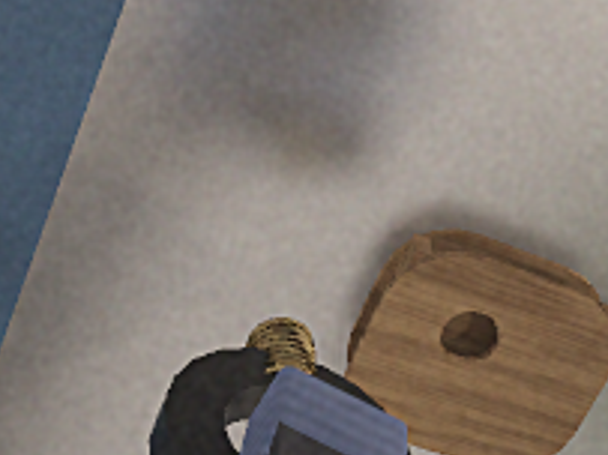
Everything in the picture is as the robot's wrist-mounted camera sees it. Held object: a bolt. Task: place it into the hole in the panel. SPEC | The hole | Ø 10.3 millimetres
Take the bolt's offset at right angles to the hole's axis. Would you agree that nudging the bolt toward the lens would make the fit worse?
Yes
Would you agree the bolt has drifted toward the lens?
Yes
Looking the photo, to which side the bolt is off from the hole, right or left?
Left
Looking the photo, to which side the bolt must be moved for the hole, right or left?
Right
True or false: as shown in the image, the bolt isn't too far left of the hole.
False
